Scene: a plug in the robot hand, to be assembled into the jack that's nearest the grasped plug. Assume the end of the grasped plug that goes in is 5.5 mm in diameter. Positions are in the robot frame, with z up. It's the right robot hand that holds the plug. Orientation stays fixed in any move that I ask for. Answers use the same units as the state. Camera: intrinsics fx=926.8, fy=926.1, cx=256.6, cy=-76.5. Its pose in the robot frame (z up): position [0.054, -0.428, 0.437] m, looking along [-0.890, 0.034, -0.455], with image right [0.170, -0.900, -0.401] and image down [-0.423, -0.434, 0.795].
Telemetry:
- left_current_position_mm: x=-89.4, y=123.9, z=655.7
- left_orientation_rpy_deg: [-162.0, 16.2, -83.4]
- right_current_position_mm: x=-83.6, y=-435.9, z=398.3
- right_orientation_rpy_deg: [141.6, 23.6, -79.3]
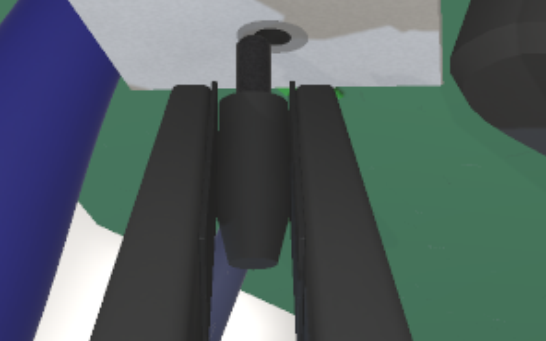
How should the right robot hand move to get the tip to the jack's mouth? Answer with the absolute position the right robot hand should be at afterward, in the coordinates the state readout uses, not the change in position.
x=-82.2, y=-438.4, z=397.0

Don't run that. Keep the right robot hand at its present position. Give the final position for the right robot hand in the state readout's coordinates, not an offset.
x=-83.6, y=-435.9, z=398.3
